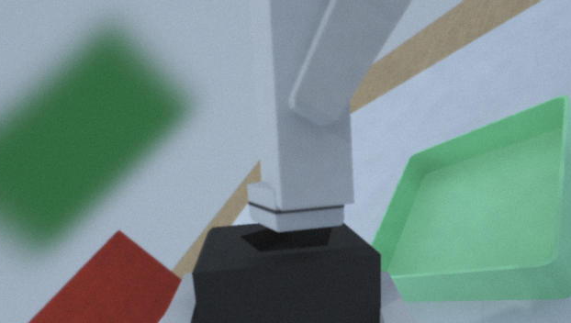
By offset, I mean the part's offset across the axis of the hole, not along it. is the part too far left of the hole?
no

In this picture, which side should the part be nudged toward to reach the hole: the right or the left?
It should be nudged toward the left.

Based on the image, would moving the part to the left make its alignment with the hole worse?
No

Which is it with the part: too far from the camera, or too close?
Too close to the camera, 15.1 mm.

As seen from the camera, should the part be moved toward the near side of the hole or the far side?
far

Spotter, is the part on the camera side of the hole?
Yes
